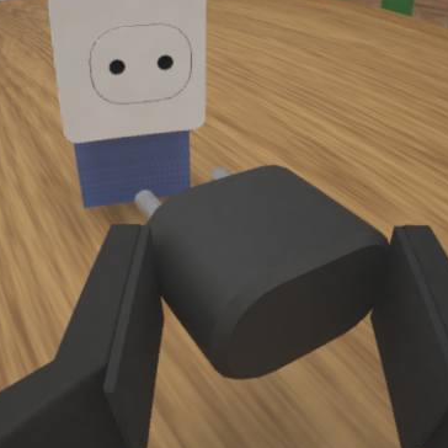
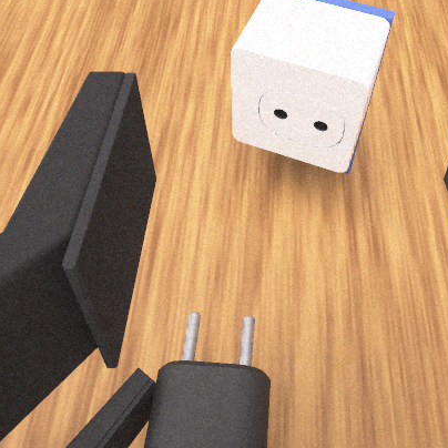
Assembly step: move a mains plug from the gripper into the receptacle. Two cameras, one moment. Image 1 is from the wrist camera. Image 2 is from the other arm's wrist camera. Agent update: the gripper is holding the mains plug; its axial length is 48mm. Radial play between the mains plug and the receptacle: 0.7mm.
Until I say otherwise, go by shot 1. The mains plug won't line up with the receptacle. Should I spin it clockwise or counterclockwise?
Spin it 2° clockwise.
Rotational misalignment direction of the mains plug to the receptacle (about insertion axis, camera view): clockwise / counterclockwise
counterclockwise
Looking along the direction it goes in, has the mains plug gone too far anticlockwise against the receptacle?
Yes
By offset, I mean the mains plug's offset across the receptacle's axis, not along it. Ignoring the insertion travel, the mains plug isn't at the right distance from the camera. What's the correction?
Bring it closer to the camera.
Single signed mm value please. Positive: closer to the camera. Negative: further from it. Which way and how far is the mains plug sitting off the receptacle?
-4.3
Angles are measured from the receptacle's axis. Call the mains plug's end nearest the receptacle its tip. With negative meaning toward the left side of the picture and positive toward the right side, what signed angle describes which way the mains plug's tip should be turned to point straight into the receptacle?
+16°
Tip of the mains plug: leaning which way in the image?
Left
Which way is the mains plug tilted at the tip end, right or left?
Left
